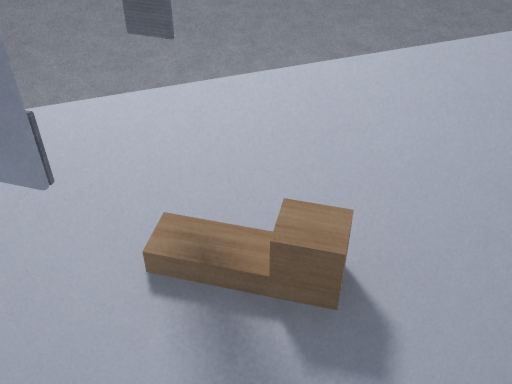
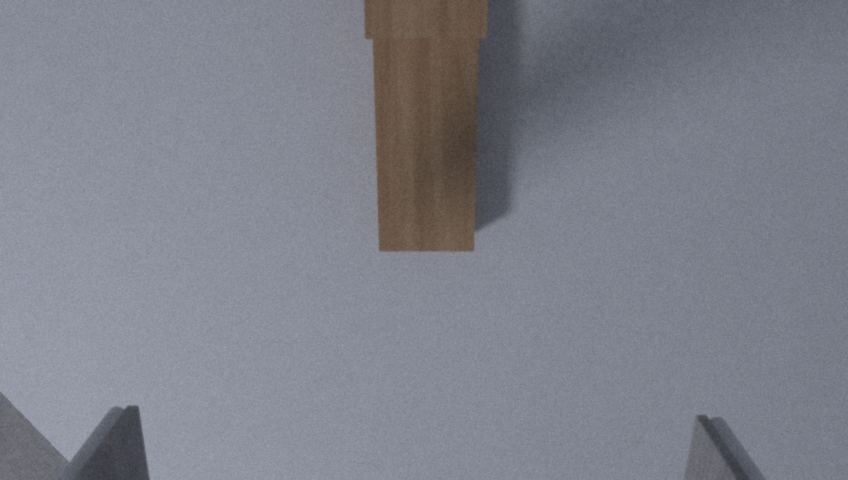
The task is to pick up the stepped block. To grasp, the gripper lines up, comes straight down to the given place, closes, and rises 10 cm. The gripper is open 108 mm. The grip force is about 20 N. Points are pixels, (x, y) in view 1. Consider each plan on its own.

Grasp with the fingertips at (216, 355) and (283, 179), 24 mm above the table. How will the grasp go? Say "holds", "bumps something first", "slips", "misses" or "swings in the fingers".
holds

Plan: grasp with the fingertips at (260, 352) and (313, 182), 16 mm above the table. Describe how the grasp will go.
It's held firmly, and lifts cleanly.

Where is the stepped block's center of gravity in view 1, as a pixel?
(268, 253)

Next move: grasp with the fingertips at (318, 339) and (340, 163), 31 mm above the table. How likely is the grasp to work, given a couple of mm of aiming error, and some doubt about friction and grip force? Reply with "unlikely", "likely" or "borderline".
likely

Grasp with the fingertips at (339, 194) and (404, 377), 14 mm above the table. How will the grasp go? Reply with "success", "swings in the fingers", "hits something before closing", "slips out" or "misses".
slips out

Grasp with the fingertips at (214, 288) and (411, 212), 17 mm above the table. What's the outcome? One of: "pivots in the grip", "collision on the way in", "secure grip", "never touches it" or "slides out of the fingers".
secure grip

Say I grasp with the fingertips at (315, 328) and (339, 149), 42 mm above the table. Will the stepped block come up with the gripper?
No

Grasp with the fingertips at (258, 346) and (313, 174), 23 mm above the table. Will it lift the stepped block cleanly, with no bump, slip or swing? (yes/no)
yes

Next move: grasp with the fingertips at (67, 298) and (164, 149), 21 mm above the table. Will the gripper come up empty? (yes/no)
yes
